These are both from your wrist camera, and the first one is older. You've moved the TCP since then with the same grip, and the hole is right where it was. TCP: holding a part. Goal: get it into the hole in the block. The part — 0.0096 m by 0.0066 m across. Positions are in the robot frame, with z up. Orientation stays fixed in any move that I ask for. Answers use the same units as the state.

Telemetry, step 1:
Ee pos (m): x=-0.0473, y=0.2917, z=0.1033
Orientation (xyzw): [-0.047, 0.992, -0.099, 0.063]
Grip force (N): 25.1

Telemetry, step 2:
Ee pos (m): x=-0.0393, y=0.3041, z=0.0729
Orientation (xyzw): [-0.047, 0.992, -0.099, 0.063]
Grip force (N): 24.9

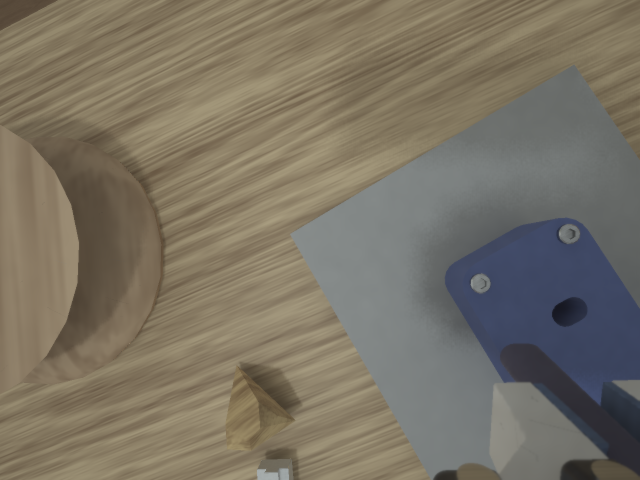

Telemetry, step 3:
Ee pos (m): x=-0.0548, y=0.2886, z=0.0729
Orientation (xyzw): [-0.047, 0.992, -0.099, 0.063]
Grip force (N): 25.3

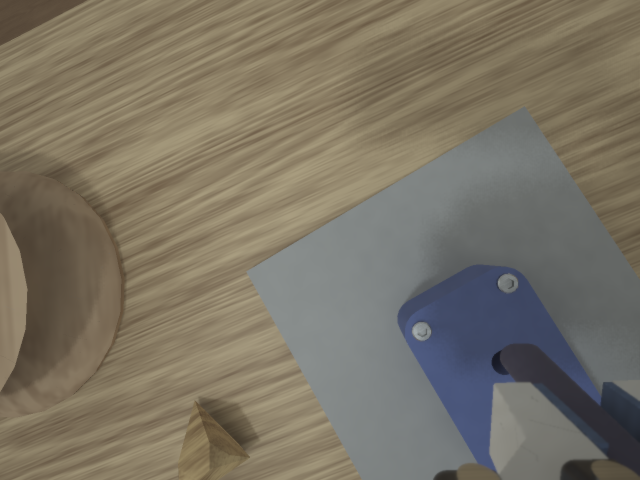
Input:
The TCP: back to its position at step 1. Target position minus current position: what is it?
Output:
x=0.0075, y=0.0031, z=0.0304

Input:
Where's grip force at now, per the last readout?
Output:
25.3 N

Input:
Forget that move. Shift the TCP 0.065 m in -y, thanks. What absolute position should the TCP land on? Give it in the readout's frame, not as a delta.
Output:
x=-0.0548, y=0.2236, z=0.0729
